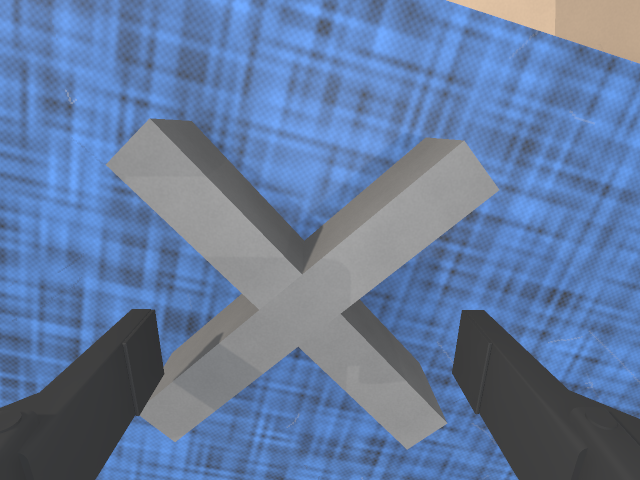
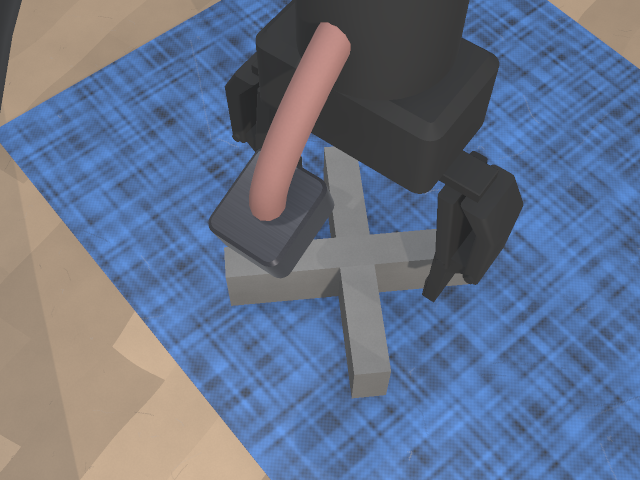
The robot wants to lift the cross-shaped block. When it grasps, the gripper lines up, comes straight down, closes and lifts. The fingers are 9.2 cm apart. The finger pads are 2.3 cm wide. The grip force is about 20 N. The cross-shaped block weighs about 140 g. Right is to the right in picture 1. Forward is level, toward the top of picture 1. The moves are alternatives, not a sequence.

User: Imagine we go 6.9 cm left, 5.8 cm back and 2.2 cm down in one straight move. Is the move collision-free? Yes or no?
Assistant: No

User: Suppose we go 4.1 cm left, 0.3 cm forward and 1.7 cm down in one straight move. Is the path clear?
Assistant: No.

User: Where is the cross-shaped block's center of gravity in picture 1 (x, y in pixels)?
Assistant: (301, 288)

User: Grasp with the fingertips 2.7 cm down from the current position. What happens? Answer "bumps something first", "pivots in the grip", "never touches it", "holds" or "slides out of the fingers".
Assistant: holds

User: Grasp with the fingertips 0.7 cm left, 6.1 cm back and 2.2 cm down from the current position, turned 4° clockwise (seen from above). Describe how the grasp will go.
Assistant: The fingers miss it, and close on air.

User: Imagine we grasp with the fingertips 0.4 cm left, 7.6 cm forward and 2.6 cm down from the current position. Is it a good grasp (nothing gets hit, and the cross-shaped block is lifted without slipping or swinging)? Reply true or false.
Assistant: false

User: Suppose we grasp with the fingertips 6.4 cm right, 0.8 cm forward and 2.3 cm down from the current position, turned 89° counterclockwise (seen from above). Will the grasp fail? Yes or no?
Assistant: Yes

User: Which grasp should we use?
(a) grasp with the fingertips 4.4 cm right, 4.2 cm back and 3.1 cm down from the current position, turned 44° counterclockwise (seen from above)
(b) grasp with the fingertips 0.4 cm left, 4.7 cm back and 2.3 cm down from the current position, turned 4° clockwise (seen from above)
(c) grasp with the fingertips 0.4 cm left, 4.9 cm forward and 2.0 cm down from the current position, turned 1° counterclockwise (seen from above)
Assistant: (a)

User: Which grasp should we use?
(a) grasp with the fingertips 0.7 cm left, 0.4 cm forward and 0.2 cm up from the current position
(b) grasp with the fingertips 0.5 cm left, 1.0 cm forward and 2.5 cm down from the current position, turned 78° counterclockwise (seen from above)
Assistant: (b)

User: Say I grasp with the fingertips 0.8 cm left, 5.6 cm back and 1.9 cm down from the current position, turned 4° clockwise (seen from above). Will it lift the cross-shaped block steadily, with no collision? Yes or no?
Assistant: No
